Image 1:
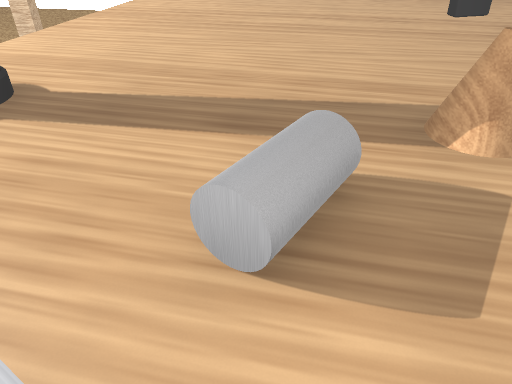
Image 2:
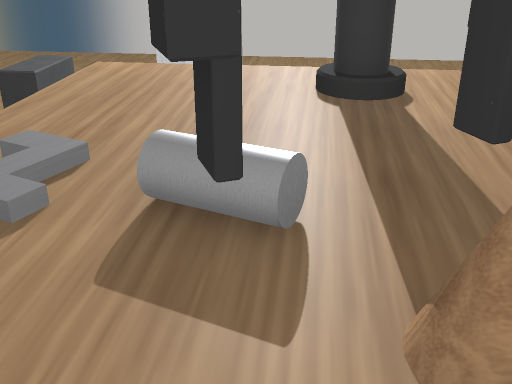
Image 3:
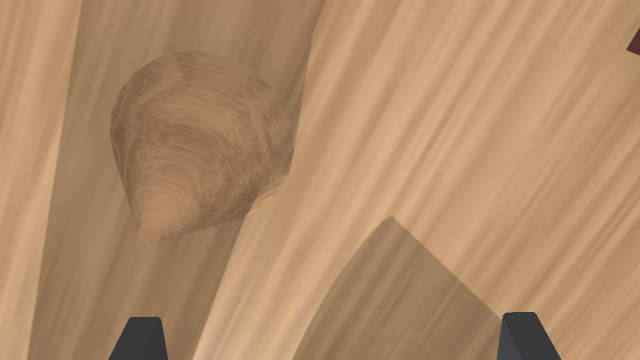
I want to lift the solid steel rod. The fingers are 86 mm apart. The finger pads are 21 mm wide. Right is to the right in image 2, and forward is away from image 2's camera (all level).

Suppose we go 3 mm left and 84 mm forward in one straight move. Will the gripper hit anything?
No.
